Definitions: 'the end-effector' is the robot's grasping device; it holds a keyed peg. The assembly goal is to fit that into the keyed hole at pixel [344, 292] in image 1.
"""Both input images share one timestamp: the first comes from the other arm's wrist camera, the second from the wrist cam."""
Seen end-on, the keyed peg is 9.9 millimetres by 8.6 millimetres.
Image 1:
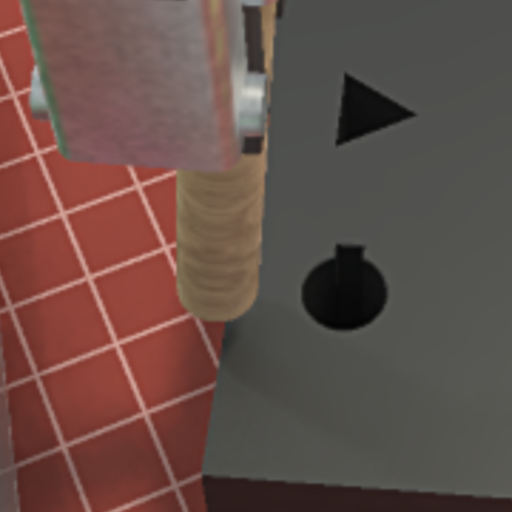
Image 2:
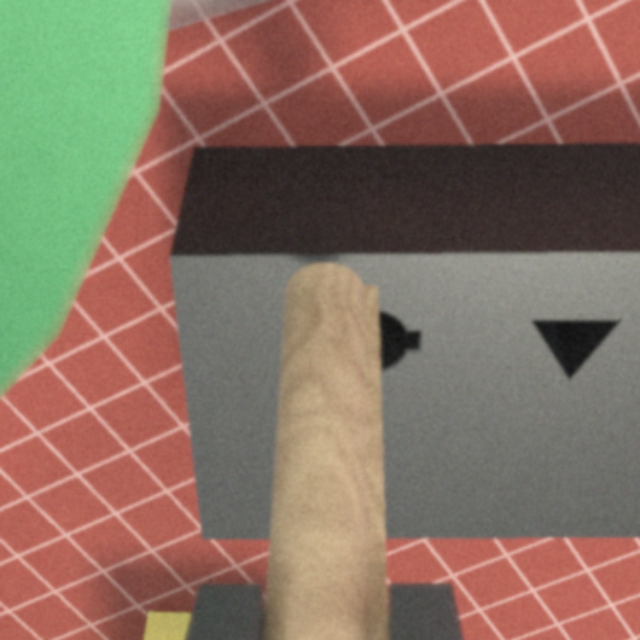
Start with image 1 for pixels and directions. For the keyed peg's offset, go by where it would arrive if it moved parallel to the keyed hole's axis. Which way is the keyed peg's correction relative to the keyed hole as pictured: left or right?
Right
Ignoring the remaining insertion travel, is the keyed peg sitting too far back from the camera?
No.
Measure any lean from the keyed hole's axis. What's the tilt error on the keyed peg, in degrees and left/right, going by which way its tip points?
4.2° left
